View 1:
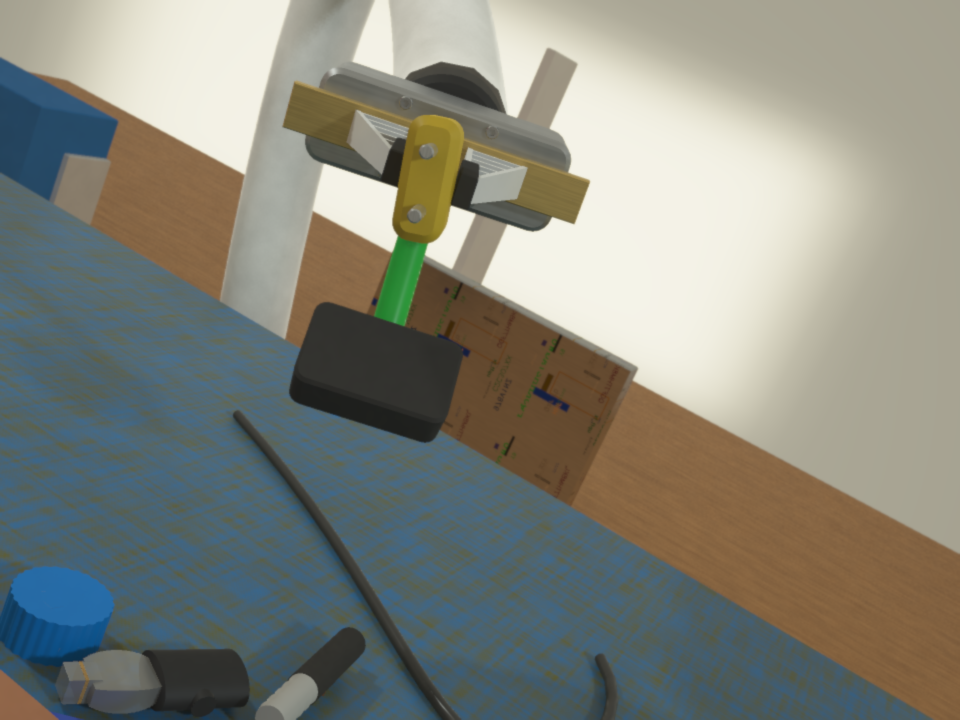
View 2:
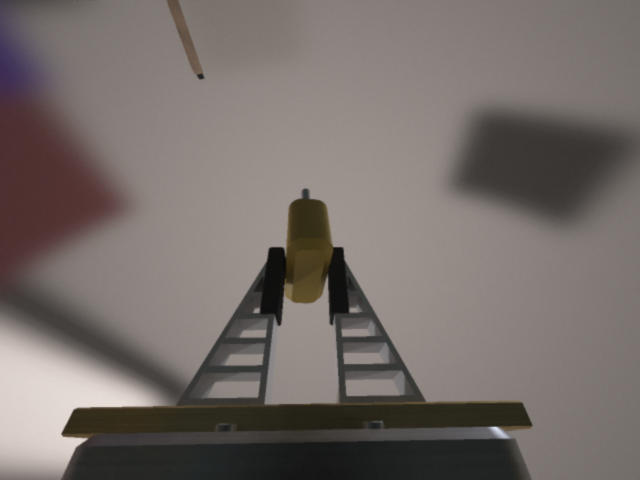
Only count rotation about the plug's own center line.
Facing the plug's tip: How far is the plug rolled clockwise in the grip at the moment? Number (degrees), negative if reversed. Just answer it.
-7
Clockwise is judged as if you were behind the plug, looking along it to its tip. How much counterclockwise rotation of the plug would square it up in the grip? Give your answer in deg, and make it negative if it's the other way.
7
